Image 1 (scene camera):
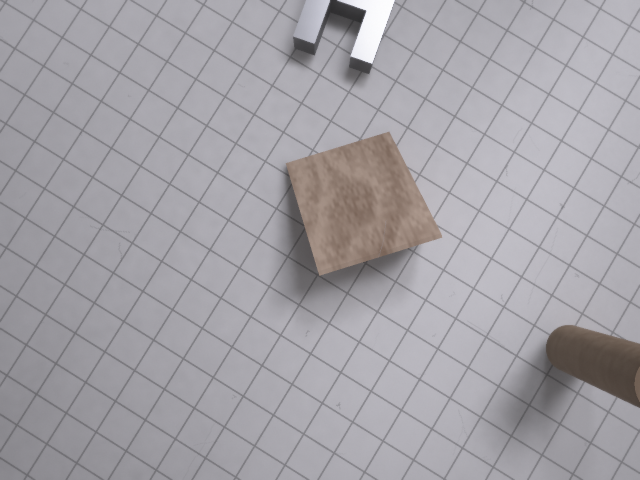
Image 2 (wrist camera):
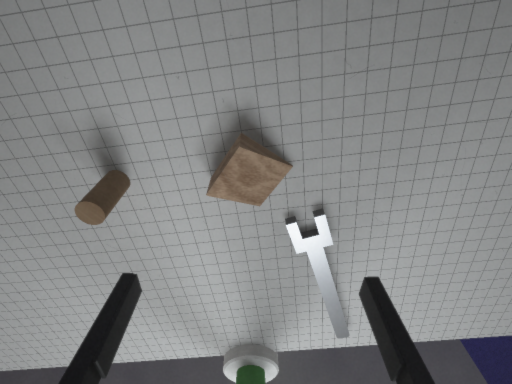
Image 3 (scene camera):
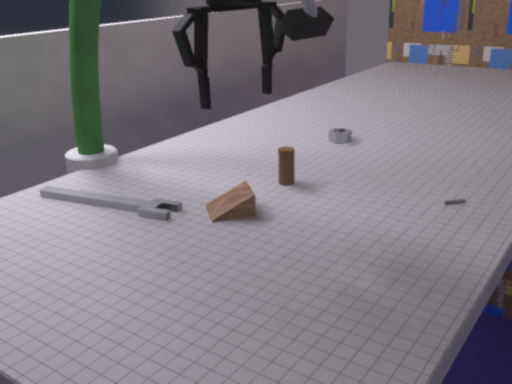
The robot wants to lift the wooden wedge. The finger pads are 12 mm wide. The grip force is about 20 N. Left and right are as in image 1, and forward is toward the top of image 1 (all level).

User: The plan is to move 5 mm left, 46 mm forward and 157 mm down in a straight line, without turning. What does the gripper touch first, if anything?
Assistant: The wooden wedge
